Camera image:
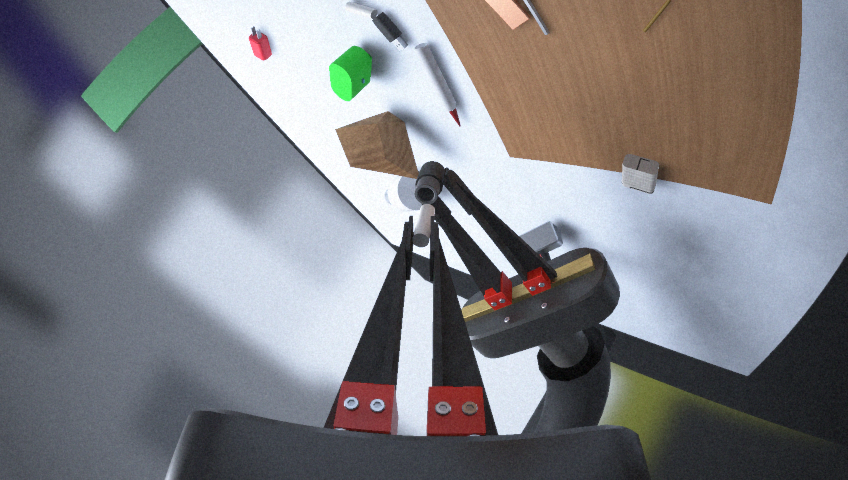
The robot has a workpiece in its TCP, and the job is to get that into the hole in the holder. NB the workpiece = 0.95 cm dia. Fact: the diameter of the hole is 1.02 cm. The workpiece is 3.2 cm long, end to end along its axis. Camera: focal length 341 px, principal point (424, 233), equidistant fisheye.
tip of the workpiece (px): (427, 210)
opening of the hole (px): (425, 194)
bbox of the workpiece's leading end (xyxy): [420, 203, 435, 216]
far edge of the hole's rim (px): (423, 201)
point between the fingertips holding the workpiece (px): (421, 230)
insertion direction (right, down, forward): [0.17, -0.61, 0.77]
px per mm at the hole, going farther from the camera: 1.3
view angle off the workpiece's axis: 32 degrees
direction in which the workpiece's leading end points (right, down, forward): [0.13, -0.57, 0.81]
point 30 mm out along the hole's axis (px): (416, 223)
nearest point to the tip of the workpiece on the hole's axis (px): (424, 199)
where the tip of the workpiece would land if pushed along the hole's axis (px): (429, 205)
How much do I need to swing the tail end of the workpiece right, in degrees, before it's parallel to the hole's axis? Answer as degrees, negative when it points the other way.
-2
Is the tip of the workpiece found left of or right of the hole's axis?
right
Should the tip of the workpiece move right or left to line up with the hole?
left
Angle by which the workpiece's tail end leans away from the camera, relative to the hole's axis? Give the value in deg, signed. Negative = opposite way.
-3
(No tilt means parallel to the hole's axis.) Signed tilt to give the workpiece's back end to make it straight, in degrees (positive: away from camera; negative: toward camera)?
+3°
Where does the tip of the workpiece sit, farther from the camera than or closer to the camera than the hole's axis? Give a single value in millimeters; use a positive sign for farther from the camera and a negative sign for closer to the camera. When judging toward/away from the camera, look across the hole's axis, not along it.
6.9
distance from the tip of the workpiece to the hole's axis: 7.9 mm
